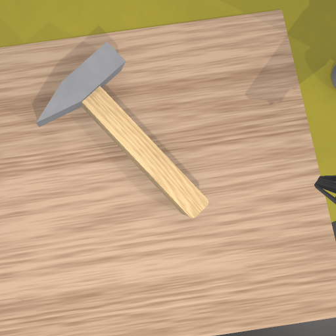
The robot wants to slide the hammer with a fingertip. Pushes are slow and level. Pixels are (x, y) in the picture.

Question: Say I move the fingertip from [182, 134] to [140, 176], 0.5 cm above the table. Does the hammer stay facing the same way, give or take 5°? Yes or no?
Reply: No
